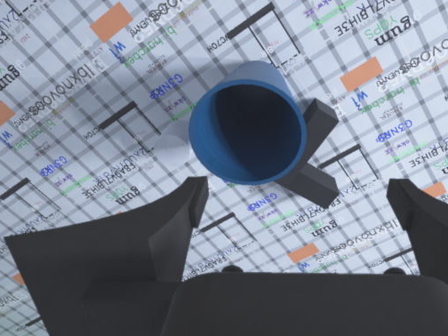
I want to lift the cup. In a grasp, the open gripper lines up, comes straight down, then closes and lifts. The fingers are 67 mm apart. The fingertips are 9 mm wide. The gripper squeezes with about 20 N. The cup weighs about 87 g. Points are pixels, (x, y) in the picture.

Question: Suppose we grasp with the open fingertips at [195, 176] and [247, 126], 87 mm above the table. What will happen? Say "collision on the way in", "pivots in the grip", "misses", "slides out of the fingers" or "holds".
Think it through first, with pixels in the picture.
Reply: Way in: clear.
The fingers overlap it by 26 mm from their tips.
Width at the pads: 5 mm
Once gripped, the pads press on it about 5° from head-on.
Weight: about 87 g
Center of mass: [253, 107], 39 mm horizontally from the middle of where it's gripped
The pads can hold that.
Answer: holds
